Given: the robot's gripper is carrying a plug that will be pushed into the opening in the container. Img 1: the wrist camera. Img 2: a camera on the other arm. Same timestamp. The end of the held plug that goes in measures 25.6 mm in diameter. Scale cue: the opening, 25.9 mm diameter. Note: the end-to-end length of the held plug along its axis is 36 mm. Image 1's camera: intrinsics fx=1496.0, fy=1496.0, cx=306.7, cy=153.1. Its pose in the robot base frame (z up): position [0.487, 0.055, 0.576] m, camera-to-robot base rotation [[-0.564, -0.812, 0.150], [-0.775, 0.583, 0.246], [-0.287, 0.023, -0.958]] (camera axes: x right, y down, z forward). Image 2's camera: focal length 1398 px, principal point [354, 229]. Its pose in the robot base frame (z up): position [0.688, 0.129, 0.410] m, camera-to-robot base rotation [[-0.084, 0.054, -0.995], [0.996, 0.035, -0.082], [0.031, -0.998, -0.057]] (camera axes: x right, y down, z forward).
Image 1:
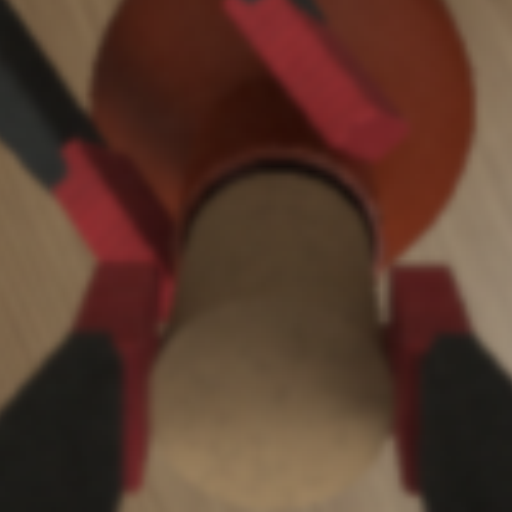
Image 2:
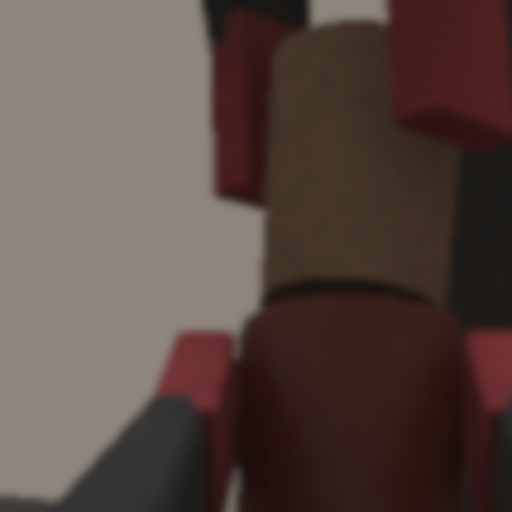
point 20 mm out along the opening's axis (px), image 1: [277, 311]
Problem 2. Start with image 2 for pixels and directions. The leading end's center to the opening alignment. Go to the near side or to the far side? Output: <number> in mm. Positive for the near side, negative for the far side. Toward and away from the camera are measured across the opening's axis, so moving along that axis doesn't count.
0.0
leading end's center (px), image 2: [351, 311]
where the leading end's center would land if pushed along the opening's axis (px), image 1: [278, 250]
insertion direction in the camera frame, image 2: [0.00, 0.94, -0.35]
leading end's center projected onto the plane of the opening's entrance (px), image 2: [351, 327]
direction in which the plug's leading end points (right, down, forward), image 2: [-0.07, 0.91, -0.40]
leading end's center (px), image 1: [278, 257]
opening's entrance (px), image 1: [279, 250]
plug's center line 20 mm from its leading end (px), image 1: [275, 333]
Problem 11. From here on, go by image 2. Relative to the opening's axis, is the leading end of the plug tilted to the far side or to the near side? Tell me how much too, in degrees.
3 deg to the near side
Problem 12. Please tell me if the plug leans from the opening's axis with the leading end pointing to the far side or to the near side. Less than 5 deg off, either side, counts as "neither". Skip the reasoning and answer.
neither
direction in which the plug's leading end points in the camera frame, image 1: [0.00, -0.39, 0.92]
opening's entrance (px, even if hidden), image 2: [350, 327]
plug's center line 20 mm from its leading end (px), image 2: [361, 173]
